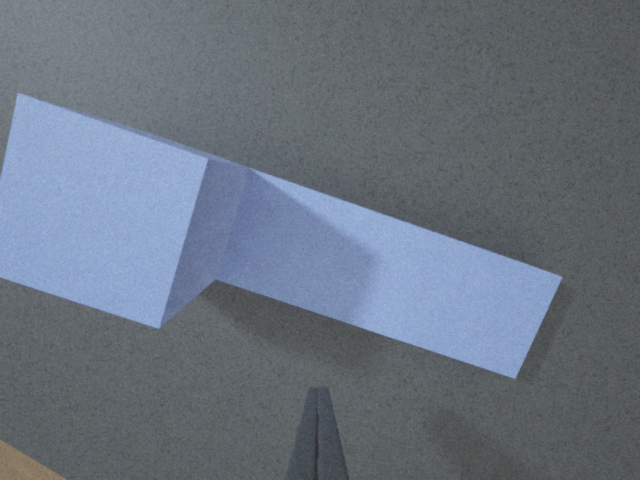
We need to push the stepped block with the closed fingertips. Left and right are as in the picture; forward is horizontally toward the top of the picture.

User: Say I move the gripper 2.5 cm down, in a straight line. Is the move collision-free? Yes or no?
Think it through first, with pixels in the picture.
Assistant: Path of the gripper's tip: (318, 401) to (319, 358)
Height above the table: 4.6 cm to 2.1 cm
Nothing is in the way.
Answer: Yes

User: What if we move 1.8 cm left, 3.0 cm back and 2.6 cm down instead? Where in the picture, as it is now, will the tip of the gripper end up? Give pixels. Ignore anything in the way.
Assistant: (271, 434)

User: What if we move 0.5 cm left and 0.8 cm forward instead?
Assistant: (299, 373)

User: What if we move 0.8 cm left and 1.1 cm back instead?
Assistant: (289, 435)

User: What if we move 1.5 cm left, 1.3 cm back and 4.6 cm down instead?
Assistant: (284, 363)

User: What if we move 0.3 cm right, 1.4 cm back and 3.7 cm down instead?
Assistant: (326, 376)

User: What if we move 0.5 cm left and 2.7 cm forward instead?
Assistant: (298, 309)

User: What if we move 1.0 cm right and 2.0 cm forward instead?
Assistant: (355, 334)

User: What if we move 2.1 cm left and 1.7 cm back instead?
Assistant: (246, 455)
